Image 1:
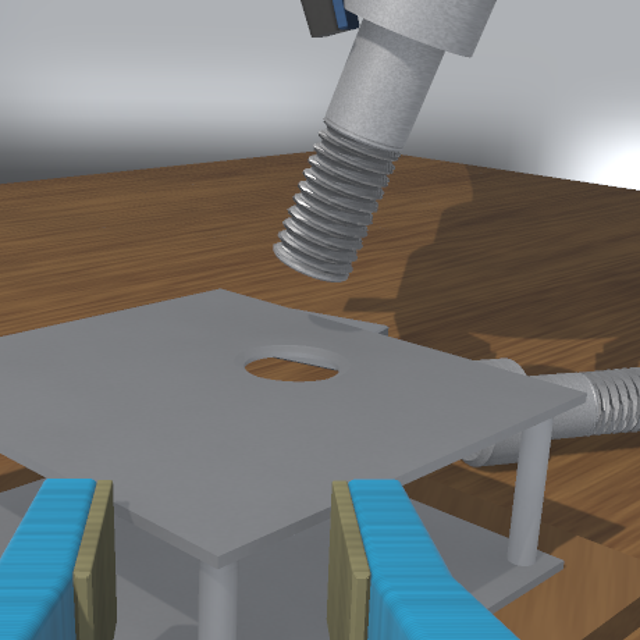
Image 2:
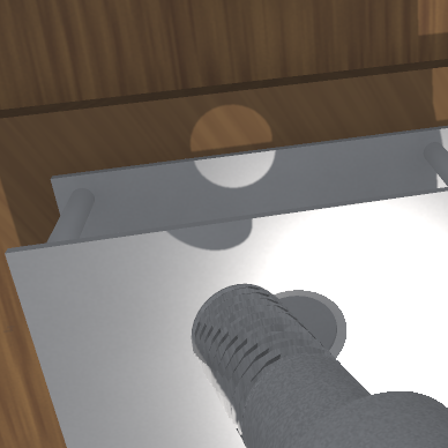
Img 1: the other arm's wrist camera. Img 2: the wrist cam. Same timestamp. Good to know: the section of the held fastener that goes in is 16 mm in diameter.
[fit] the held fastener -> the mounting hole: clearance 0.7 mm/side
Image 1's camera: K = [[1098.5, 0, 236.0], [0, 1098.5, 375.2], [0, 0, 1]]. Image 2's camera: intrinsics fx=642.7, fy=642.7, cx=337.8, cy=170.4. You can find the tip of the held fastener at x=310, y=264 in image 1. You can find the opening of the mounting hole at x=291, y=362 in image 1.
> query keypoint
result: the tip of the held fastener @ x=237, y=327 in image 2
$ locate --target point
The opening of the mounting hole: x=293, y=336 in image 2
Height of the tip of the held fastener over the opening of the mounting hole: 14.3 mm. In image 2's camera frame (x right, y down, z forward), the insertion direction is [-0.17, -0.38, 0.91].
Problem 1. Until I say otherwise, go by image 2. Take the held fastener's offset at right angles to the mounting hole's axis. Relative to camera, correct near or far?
Far

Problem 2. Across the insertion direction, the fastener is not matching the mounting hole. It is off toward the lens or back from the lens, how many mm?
Toward the lens, 14.1 mm.
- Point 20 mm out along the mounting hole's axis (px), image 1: x=296, y=254
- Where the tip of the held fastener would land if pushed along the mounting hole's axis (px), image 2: x=235, y=281
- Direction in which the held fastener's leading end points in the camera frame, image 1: [-0.34, 0.85, 0.40]
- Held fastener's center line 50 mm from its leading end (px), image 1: x=415, y=7
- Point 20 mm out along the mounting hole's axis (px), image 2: x=306, y=410
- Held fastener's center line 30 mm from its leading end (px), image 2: x=309, y=423

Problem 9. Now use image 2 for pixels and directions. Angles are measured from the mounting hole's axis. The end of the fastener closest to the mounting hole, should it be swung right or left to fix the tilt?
It should be swung right.

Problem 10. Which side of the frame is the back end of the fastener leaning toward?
Right
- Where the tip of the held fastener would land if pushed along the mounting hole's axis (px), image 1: x=306, y=335

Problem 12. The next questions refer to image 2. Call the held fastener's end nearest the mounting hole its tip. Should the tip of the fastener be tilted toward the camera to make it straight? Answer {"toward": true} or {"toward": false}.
{"toward": true}

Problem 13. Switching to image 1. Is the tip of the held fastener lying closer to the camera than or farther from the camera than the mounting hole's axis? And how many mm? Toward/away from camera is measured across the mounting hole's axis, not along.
Farther, 16.9 mm

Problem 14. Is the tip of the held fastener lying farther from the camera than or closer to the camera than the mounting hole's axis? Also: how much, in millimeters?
Farther, 16.9 mm
